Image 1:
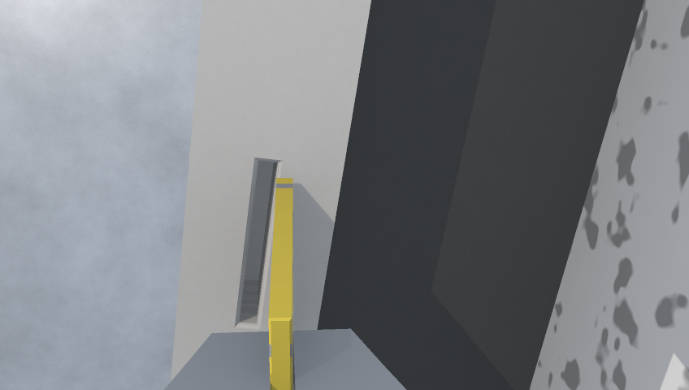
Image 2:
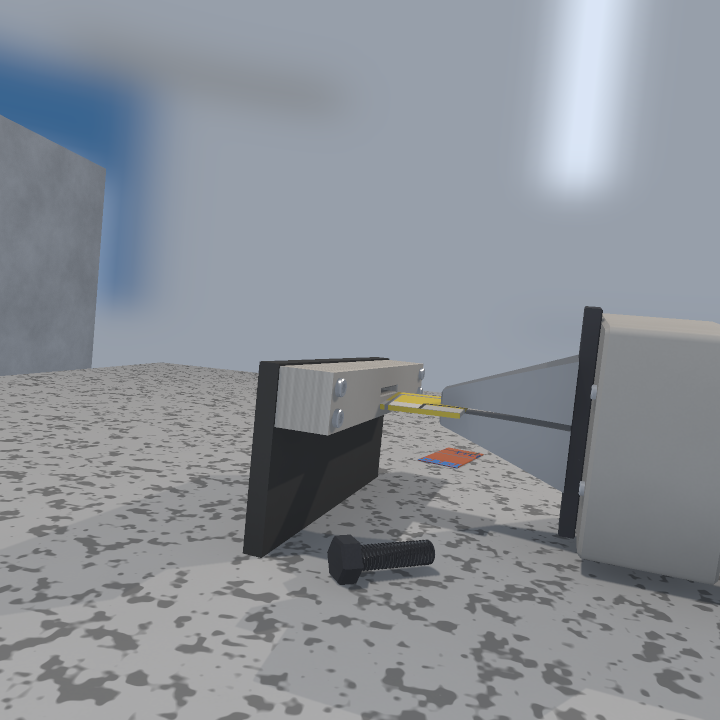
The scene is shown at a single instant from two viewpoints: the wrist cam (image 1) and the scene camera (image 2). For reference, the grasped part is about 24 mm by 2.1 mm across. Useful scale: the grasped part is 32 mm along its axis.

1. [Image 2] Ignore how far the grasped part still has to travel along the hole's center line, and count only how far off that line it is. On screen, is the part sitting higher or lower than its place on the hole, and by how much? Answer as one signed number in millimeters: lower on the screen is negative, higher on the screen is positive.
-4 mm
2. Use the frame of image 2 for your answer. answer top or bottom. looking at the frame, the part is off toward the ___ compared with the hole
bottom
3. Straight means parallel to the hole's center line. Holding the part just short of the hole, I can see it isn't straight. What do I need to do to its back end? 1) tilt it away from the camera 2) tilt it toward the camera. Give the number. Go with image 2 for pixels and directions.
1
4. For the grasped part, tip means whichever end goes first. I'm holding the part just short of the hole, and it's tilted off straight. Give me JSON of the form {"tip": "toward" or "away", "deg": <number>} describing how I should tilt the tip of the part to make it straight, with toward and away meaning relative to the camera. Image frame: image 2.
{"tip": "toward", "deg": 2}
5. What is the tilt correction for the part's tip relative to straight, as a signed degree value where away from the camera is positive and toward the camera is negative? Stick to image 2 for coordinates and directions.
-2°
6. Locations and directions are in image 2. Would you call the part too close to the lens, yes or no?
Yes
